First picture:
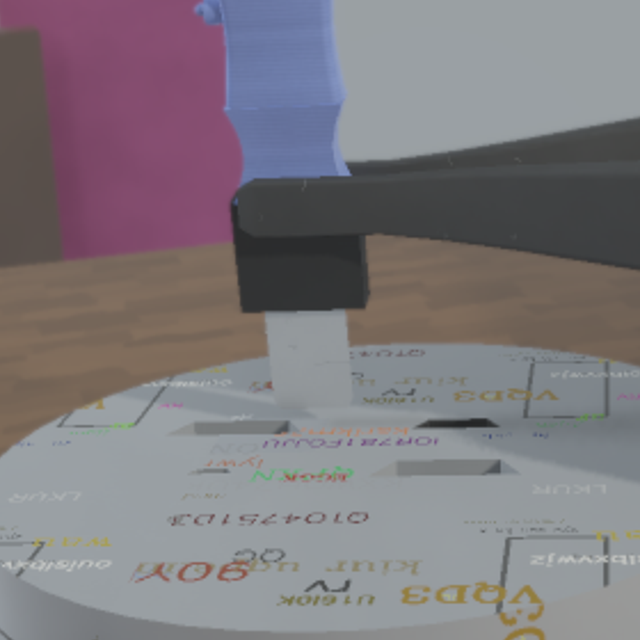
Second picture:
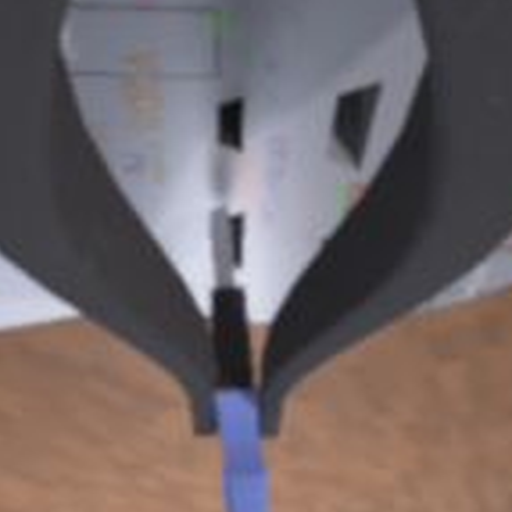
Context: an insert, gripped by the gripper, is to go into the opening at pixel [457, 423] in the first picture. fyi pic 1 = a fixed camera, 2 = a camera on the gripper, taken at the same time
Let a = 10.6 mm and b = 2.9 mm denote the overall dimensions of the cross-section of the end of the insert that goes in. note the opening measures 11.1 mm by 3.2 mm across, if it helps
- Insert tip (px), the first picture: (315, 404)
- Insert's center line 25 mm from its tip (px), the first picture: (298, 229)
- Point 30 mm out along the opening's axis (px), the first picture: (445, 202)
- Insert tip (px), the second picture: (218, 221)
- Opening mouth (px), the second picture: (230, 125)
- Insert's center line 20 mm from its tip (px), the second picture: (230, 346)
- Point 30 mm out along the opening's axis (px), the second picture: (224, 341)
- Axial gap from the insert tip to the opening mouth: 3 mm
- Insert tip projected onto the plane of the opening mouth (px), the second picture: (218, 205)
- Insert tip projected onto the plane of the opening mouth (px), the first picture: (317, 422)
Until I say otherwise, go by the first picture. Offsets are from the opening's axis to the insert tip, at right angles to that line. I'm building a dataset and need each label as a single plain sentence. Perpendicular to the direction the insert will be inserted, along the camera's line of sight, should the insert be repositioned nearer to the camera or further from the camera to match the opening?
It should be repositioned nearer to the camera.
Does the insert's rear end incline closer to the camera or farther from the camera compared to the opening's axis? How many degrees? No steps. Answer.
6.8 deg closer
